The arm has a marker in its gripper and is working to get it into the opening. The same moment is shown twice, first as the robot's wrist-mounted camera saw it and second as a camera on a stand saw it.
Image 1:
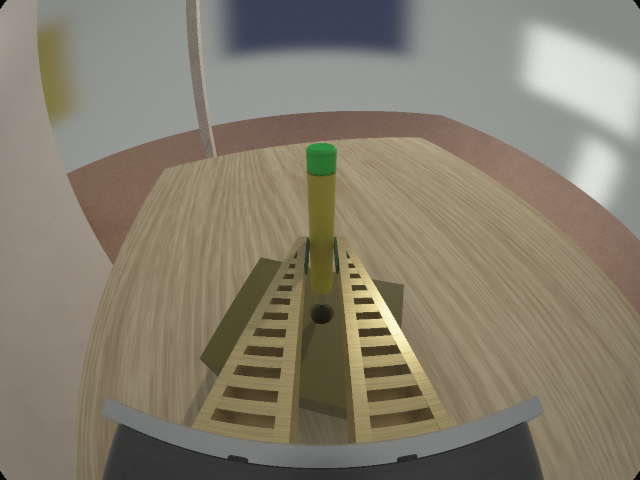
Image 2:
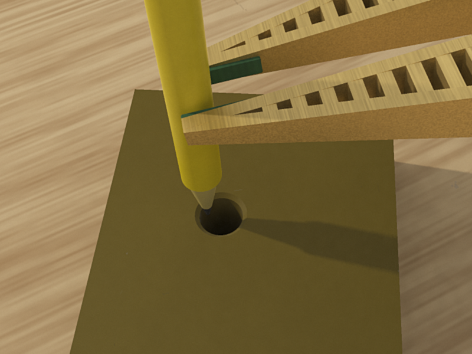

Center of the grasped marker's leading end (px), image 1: (321, 307)
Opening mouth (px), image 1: (321, 313)
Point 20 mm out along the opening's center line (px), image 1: (321, 294)
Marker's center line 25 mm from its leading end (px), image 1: (321, 281)
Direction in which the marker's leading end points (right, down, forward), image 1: [0.01, 0.77, 0.64]
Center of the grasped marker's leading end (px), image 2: (207, 213)
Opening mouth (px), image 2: (220, 214)
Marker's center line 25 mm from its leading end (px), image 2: (200, 166)
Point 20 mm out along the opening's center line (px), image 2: (216, 178)
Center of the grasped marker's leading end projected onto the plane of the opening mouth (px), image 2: (208, 215)
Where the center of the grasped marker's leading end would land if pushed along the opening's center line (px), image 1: (321, 308)
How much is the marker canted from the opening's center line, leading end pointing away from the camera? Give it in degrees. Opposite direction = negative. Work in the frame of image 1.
0
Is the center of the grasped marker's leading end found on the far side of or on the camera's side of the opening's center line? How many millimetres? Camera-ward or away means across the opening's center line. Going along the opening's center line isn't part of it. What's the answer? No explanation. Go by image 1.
4.0 mm to the far side
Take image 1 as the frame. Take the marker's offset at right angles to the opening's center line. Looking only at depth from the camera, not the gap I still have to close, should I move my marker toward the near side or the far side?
Toward the near side.
